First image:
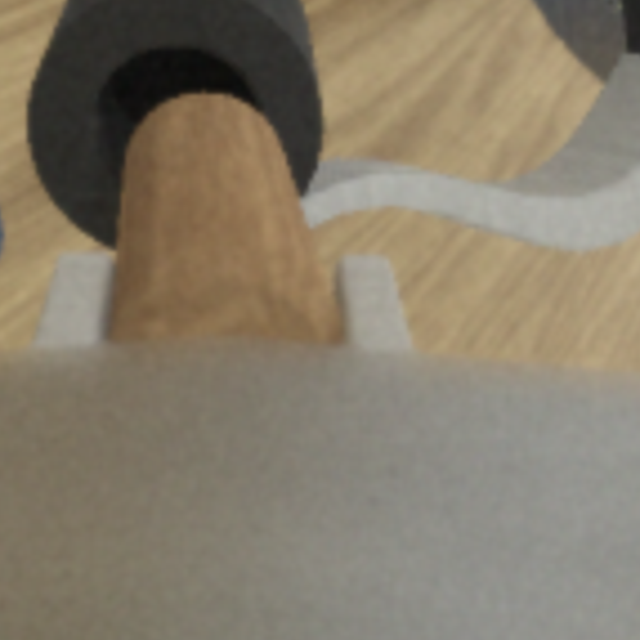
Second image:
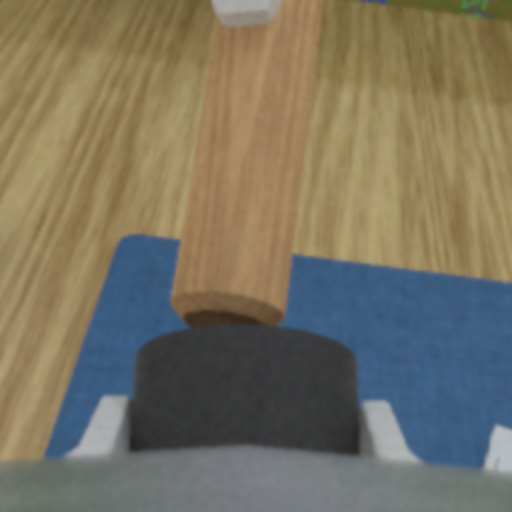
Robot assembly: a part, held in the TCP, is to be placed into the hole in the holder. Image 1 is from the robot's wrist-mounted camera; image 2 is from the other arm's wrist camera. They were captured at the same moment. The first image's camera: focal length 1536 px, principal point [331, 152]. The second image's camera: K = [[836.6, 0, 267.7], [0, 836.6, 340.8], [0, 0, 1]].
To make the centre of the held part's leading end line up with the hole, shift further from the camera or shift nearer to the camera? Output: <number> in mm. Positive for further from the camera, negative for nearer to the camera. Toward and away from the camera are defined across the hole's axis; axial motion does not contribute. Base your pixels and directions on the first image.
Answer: -2.2

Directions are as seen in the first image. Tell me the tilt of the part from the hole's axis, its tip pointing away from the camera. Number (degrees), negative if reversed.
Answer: +7

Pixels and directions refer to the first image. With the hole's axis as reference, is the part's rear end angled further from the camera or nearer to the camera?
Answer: nearer

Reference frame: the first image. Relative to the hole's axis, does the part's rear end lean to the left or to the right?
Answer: right

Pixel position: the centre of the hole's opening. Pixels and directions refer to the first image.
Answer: [175, 128]

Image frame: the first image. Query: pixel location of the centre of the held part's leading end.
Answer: [204, 166]

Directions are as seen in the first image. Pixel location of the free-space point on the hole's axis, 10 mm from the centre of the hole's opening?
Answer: [172, 160]

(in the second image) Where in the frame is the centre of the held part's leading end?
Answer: [225, 324]

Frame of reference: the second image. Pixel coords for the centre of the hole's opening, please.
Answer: [246, 364]

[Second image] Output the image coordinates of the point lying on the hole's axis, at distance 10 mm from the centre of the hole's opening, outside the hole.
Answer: [247, 300]

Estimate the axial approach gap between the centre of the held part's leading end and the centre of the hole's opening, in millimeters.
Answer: 5.1

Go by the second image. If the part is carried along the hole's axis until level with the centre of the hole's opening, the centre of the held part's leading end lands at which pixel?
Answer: [224, 357]

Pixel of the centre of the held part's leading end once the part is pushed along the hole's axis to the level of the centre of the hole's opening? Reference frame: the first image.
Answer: [205, 150]

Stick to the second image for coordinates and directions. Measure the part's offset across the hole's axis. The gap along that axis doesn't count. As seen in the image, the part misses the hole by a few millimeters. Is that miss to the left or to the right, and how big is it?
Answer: To the left, 3.2 mm

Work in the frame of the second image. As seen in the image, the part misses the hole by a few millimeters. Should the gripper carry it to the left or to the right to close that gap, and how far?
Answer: To the right, 3.2 mm
